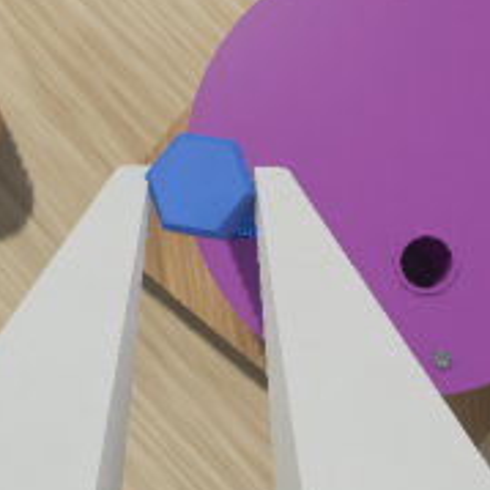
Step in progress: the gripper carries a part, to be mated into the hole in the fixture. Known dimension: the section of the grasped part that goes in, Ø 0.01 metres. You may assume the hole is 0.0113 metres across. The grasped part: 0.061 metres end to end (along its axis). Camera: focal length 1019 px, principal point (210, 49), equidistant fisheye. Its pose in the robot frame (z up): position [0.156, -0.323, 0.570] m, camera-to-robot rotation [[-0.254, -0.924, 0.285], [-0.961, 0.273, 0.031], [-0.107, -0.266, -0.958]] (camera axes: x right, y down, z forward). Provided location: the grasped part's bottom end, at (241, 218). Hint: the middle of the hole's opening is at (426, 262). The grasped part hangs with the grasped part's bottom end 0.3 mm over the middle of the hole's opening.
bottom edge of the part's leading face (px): (241, 240)
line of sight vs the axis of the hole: 7 degrees
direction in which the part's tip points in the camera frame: [0.14, 0.25, 0.96]
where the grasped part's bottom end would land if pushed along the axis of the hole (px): (241, 218)
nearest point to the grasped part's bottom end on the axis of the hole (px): (426, 262)
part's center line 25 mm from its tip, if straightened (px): (231, 204)
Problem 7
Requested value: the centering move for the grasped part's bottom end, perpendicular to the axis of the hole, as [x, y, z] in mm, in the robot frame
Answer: [-20.1, -35.4, 0.0]
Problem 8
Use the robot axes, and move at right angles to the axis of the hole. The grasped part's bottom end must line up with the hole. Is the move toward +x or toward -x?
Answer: -x
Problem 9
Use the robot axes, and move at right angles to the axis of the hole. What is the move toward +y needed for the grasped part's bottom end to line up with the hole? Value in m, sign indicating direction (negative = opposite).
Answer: -0.0354
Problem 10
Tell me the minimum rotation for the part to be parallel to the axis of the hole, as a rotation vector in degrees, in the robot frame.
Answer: [2, 1, 0]
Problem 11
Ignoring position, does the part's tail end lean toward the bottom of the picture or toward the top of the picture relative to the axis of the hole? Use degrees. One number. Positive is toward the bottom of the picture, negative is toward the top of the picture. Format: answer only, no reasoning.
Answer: 1
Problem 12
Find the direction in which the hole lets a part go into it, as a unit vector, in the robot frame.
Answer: [0.00, 0.00, -1.00]
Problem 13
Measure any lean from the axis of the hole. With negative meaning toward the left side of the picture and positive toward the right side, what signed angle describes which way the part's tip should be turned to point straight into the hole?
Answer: -2°
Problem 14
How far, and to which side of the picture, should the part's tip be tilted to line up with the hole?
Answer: 2° to the left
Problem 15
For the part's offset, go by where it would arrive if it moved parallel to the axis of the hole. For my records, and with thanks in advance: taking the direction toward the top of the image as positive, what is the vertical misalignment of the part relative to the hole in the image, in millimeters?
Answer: +10.4 mm
